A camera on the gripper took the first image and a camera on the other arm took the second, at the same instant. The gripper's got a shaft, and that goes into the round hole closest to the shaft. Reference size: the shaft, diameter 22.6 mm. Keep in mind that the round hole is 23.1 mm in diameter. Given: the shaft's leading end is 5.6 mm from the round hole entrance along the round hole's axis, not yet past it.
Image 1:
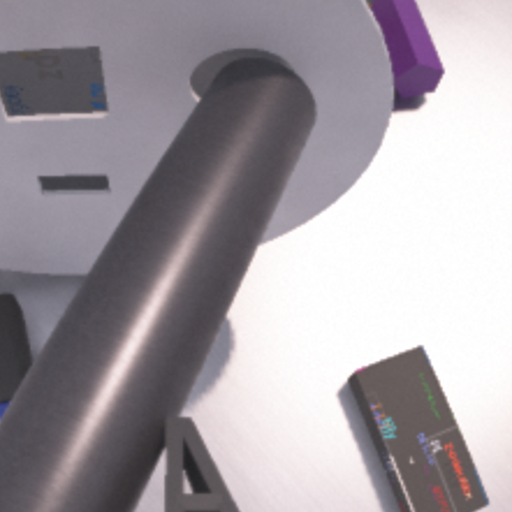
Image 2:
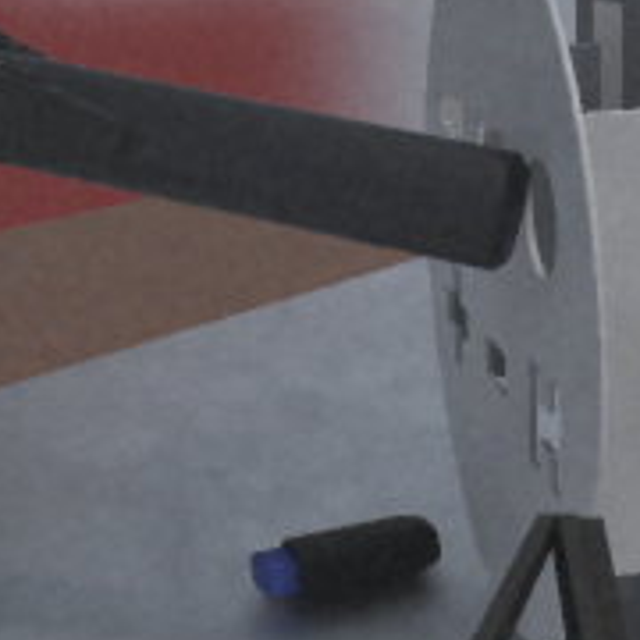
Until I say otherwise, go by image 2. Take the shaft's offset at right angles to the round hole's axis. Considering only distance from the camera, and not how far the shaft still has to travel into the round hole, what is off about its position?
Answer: It is too close to the camera
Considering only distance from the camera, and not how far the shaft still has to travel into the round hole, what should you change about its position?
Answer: Move it farther from the camera
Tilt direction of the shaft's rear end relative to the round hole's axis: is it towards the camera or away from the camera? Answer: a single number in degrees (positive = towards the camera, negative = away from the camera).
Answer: -21.0
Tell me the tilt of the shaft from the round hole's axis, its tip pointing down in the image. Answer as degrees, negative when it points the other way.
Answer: +16.3
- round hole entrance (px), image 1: [243, 84]
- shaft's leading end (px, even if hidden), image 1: [266, 98]
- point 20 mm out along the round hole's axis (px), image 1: [248, 159]
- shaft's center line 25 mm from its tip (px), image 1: [224, 173]
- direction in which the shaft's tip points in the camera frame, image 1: [0.40, -0.81, 0.44]
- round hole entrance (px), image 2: [540, 218]
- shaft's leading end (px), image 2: [516, 214]
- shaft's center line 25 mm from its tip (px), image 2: [387, 187]
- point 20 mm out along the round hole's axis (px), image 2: [435, 227]
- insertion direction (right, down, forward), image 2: [0.99, -0.08, 0.09]
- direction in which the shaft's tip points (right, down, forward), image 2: [0.94, 0.22, -0.25]
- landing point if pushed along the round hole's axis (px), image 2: [546, 211]
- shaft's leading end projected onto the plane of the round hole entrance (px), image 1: [264, 78]
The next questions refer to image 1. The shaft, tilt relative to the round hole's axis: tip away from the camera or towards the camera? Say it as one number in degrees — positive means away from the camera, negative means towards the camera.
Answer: +16.1
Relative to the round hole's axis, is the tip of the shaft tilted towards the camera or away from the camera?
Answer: away
